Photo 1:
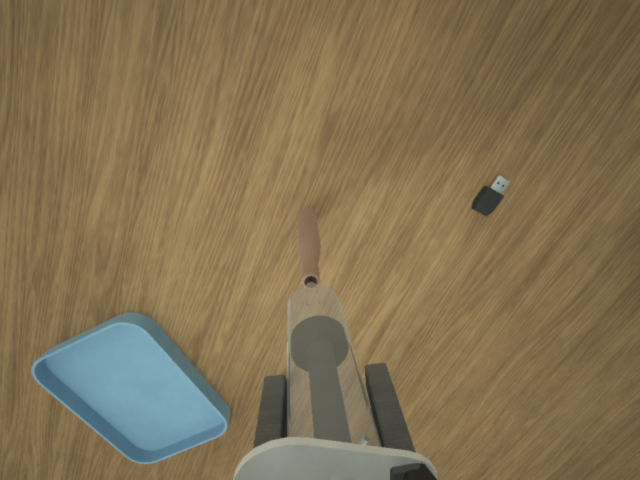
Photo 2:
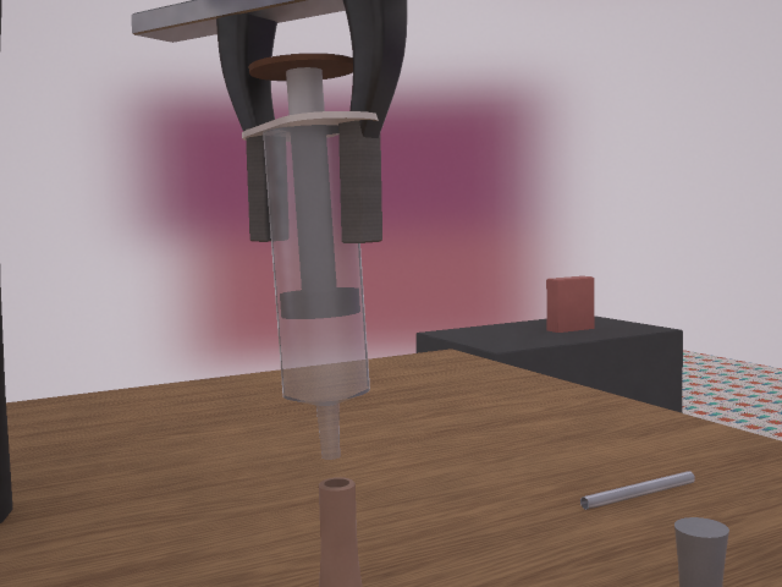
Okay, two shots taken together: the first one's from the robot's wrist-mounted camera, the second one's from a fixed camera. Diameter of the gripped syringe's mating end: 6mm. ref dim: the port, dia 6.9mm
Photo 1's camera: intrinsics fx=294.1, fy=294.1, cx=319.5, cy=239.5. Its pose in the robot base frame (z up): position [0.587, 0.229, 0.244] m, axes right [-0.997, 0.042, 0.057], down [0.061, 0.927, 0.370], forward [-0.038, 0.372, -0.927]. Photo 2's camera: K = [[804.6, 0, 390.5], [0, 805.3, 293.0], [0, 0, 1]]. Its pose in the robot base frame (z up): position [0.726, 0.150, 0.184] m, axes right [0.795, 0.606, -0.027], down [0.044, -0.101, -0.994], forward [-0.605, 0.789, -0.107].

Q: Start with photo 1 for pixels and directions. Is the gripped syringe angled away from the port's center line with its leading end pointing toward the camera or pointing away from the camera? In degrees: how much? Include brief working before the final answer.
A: If it were straight, the gripped syringe would be seen about 31° from end-on
It's seen about 31° from end-on
Its back end leans 31 - 31 = 0°
=> 0 degrees
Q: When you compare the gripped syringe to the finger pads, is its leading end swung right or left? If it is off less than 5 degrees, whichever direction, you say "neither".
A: neither
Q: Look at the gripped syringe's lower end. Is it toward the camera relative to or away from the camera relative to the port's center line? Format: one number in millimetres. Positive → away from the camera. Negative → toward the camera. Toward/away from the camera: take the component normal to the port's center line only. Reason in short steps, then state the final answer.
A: Photo 1: leading end at (310, 286), port at (310, 282)
Photo 2: leading end at (331, 457), port at (336, 483)
Let g be the gap along the axis, d the offset away from photo 1's camera, and s the offset to the right in photo 1
s ≈ -0.1 mm
In photo 1 it looks 2.1 mm out along the axis: 0.5 g + 0.87 d = 2.1
In photo 2 it looks 6.7 mm out along the axis: 0.94 g + 0.24 d + 0.22 s = 6.7
Solving: g = 7.7 mm, d = -2.0 mm
=> -2.0
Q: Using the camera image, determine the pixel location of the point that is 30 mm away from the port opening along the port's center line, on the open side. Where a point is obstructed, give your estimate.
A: (312, 317)
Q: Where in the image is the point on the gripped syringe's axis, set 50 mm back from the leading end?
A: (321, 363)
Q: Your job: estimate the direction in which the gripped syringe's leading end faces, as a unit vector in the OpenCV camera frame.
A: [-0.10, -0.36, 0.93]
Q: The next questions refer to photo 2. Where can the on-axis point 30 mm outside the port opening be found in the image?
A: (332, 372)
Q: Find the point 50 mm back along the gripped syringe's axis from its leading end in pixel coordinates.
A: (317, 267)
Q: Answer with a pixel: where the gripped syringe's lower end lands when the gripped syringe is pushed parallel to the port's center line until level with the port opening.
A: (332, 485)
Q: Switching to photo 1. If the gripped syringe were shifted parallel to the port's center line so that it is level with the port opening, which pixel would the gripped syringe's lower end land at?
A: (310, 278)
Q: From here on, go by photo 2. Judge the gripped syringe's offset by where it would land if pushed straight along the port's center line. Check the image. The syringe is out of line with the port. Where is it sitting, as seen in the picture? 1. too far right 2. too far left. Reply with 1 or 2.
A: 2
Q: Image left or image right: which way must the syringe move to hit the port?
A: Image right
